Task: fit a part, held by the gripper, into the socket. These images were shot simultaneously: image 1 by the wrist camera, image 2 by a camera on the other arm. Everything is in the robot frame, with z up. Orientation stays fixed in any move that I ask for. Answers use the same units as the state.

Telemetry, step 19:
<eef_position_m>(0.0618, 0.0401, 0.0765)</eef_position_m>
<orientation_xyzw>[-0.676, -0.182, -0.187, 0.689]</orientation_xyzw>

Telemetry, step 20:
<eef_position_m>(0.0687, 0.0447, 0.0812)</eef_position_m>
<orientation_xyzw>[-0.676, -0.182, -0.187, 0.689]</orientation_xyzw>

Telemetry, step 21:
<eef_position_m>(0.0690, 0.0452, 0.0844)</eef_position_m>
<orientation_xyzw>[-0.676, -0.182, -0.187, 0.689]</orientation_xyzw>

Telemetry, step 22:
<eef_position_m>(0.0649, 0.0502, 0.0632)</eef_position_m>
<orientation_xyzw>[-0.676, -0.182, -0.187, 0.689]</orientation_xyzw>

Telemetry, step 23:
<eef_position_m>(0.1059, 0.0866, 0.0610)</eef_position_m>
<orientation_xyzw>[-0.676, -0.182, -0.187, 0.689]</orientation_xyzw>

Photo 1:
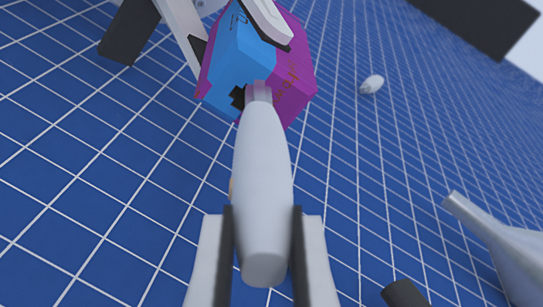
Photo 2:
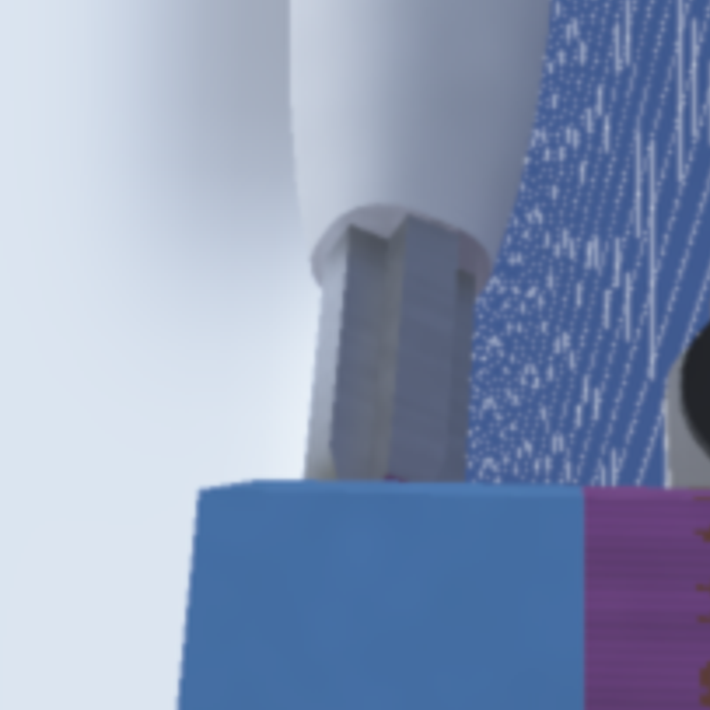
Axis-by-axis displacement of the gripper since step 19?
(0.0441, 0.0465, -0.0155)
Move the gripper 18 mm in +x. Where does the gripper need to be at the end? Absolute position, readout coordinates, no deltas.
(0.1239, 0.0866, 0.0610)
